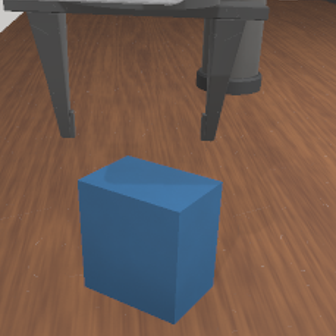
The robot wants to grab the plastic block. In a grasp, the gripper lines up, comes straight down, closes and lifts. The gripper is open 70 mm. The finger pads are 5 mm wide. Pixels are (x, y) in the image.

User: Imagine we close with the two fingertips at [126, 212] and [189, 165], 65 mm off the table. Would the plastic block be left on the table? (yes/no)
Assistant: no
